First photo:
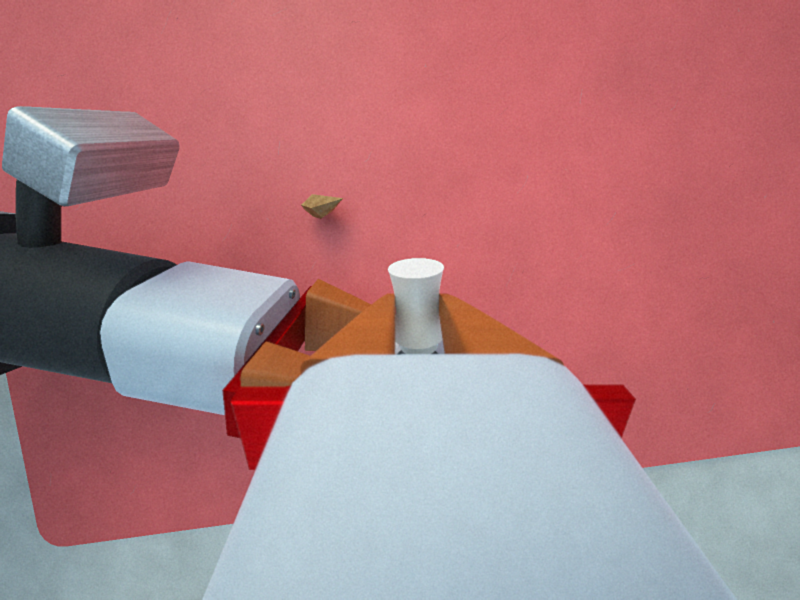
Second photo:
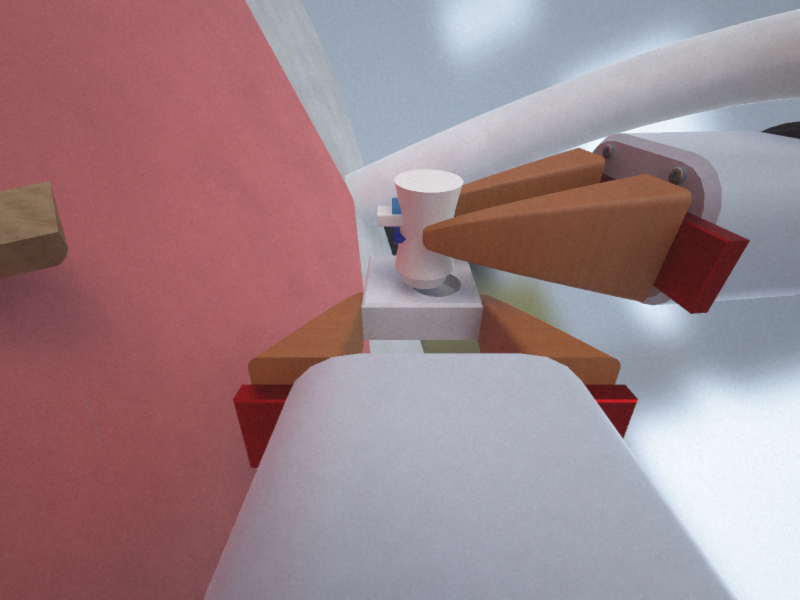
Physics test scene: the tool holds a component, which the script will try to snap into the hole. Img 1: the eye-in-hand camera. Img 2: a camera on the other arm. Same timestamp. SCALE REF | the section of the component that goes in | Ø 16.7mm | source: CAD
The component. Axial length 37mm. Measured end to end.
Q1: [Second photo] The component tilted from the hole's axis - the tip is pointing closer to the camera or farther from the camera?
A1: farther
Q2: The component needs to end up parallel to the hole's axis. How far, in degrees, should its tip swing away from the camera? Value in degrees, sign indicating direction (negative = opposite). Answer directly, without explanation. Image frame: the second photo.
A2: -3
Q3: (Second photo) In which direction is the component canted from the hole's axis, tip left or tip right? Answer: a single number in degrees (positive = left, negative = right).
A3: +1
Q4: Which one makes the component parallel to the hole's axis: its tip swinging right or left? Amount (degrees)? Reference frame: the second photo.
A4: 1 degree right
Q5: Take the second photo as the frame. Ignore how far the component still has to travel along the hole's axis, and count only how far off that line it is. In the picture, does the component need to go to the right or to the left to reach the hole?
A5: It needs to go to the right.
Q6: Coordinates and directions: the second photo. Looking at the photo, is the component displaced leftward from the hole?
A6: Yes
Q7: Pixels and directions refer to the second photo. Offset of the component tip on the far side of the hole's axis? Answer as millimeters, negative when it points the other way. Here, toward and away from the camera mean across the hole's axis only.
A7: -0.6
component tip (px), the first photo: [418, 346]
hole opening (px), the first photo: [418, 358]
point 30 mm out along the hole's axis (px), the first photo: [419, 294]
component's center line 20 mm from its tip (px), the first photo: [417, 305]
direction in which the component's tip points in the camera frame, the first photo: [0.05, 0.90, 0.43]
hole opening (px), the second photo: [435, 283]
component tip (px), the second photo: [423, 277]
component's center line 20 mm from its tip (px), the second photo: [426, 228]
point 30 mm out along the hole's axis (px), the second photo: [440, 206]
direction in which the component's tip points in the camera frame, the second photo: [-0.01, 0.80, 0.60]
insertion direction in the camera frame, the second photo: [0.00, 0.83, 0.56]
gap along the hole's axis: 2.8 mm
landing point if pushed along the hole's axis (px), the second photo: [423, 283]
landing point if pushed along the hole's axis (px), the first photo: [418, 351]
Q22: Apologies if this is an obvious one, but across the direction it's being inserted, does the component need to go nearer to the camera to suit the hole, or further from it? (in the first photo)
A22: nearer
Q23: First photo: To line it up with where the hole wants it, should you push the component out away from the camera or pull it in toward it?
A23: Pull in
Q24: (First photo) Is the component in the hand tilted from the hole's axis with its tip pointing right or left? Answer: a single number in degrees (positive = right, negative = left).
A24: +3
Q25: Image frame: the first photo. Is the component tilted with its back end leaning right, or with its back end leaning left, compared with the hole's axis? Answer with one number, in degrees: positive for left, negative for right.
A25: +3
